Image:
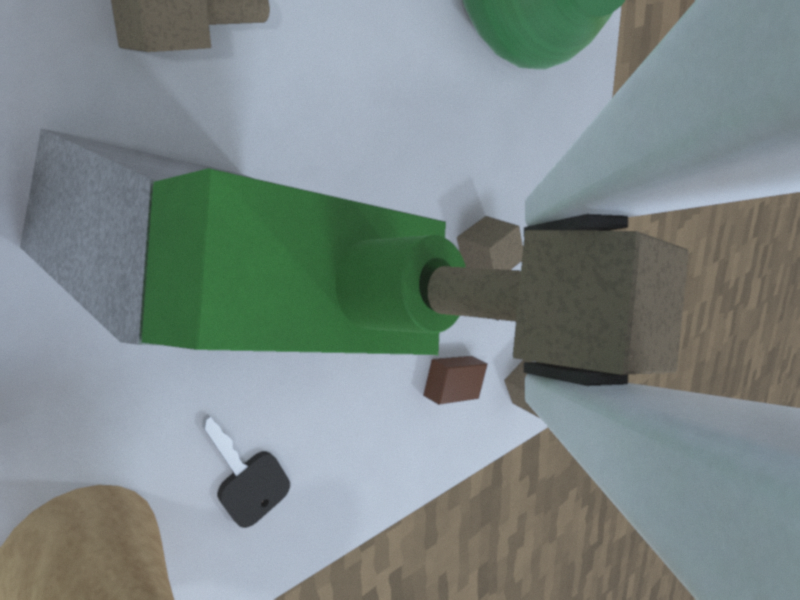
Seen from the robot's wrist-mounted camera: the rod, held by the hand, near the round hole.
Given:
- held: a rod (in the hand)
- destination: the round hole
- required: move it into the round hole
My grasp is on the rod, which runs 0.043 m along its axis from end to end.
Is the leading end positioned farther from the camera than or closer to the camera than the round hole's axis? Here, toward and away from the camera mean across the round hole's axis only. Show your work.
Leading end at [442, 290], round hole at [437, 284]
Gap along the axis ≈ 2.1 mm
Pushed straight in, it lands at [435, 290]
Its miss has a component of 2.6 px closer to the camera
Scale that way ≈ 3.4 px/mm
Offset = 2.6 / 3.4 = 0.8 mm
Final answer: closer
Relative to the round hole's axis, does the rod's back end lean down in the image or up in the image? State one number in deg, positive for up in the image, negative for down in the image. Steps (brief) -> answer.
Leading end at [442, 290]
30 mm back along its center line: [583, 301]
If it were straight, that would be at [577, 290]
The difference has a component of 10.8 px down in the image
At about 5.98 px/mm, that's 10.8 / 5.98 = 1.8 mm
Its back end leans asin(1.8 / 30) = 3° that way, so its leading end points up in the image
Final answer: -3
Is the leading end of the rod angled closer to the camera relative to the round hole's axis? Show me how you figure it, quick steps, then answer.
If it were straight, the rod would be seen about 48° from end-on
It's seen about 52° from end-on
Its back end leans 52 - 48 = 4° farther from the camera, so its leading end points closer to the camera
Final answer: yes
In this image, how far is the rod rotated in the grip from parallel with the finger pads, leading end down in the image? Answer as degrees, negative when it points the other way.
-4
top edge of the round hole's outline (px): [437, 257]
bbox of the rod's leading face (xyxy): [427, 266, 457, 313]
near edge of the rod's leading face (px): [427, 290]
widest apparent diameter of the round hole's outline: 54 px
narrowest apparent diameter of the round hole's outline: 36 px
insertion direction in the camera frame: [-0.70, -0.01, 0.72]
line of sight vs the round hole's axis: 47°
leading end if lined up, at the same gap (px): [445, 284]
